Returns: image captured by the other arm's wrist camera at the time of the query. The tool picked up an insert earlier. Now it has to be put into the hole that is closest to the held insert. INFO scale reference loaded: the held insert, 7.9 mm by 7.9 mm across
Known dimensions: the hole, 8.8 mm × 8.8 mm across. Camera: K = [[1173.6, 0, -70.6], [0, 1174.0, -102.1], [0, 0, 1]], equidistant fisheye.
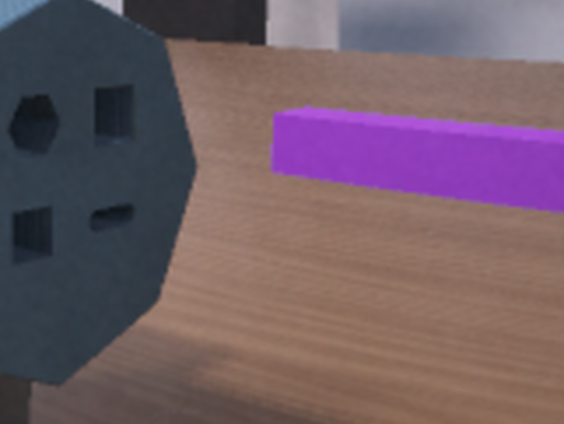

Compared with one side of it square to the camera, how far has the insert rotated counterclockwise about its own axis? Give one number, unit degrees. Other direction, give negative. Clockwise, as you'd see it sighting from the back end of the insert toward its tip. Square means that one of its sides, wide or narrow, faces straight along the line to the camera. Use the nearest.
11
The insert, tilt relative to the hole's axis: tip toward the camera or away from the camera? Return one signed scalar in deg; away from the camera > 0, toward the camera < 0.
0
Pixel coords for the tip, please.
(288, 139)
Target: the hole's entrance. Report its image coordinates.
(114, 115)
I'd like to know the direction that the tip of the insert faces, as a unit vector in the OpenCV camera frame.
[-0.61, 0.03, 0.79]
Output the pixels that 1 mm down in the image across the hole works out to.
6.5
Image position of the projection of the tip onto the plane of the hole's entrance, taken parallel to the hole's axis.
(114, 115)
